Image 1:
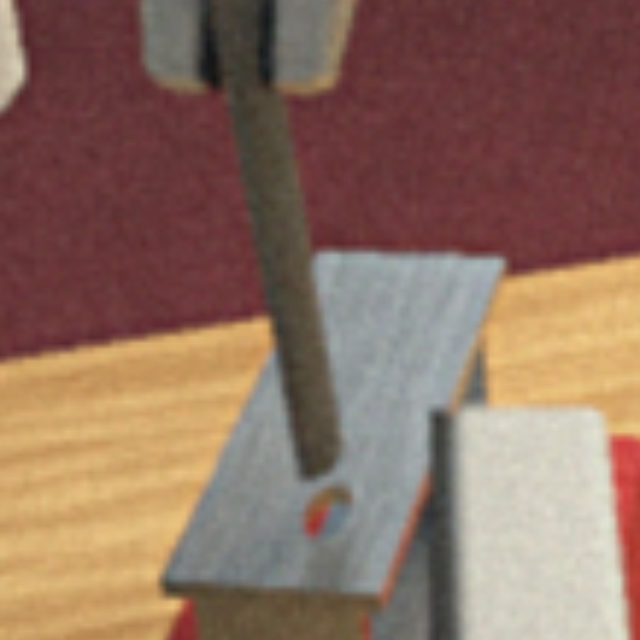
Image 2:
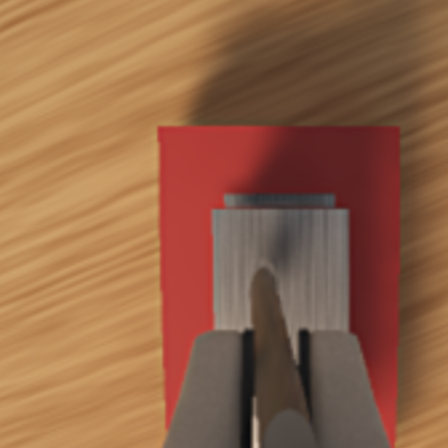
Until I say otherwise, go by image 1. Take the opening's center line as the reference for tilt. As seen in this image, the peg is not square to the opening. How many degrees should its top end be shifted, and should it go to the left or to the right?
3 degrees, to the right
